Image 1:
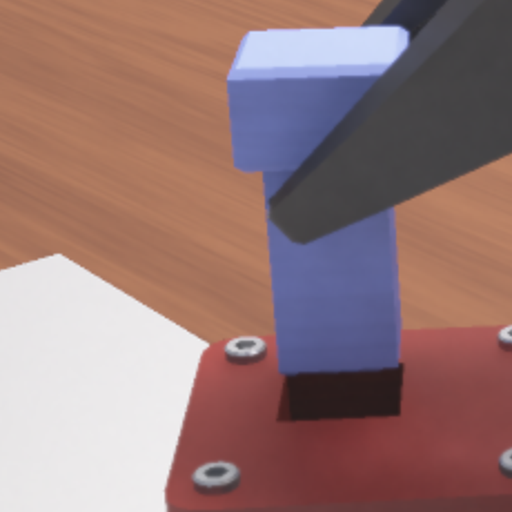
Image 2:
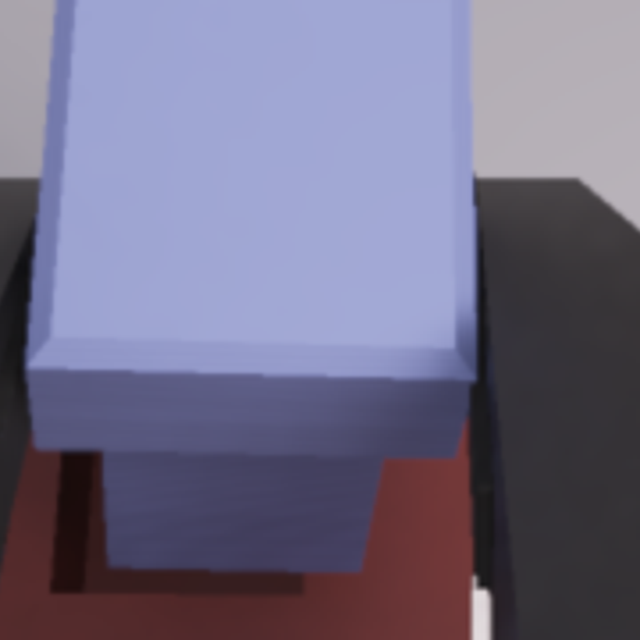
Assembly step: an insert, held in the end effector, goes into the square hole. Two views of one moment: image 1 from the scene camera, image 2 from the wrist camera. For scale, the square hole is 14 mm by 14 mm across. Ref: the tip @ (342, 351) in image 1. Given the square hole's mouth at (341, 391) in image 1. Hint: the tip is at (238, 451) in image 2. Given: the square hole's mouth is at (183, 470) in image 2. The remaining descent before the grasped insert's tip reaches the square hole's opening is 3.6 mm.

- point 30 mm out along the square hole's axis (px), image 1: (324, 153)
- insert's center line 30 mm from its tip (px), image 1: (324, 108)
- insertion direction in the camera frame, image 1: [-0.01, 0.92, 0.39]
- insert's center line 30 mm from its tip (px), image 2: (254, 226)
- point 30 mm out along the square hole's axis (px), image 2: (145, 256)
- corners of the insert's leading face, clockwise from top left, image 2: (130, 339), (353, 345), (351, 567), (117, 561)
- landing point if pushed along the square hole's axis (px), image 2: (241, 472)
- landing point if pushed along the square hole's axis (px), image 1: (344, 379)

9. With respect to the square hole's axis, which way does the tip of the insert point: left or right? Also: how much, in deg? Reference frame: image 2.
left, 4 degrees

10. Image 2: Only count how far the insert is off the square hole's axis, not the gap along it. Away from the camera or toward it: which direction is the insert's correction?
Away from the camera.

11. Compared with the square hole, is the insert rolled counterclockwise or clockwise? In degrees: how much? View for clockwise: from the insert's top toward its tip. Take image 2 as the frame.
counterclockwise, 1 degree
